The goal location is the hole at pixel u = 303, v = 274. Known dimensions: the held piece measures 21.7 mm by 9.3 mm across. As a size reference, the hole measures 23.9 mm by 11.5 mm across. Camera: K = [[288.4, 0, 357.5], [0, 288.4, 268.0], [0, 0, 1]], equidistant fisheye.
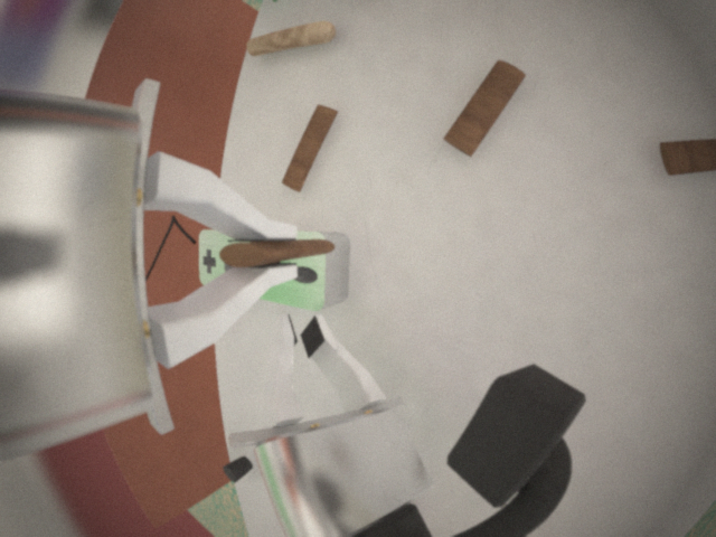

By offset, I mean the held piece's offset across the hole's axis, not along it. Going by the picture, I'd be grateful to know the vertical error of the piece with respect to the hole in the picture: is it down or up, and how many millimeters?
Up, 16 mm
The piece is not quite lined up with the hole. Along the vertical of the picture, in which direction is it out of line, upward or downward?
Upward
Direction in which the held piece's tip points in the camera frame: [0.28, -0.11, 0.95]
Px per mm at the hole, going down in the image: 1.5
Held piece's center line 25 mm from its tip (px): (297, 248)
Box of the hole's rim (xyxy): [290, 266, 317, 283]
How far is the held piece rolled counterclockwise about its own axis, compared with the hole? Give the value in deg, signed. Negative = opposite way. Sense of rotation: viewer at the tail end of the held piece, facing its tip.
3
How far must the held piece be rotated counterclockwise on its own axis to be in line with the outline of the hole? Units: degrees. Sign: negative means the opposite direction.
-3
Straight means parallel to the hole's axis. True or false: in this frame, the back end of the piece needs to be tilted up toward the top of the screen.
True
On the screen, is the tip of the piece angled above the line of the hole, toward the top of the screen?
Yes
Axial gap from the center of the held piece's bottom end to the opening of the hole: 12 mm
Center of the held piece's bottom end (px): (317, 246)
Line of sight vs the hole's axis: 39 deg
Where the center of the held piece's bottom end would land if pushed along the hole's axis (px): (329, 246)
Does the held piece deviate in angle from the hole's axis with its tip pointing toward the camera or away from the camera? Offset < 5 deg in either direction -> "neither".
Away
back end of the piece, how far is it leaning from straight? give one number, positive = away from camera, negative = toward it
-11°
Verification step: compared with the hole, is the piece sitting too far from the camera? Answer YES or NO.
NO
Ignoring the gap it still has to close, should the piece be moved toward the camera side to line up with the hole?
No
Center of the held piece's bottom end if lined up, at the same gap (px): (291, 276)
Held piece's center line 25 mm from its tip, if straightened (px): (289, 248)
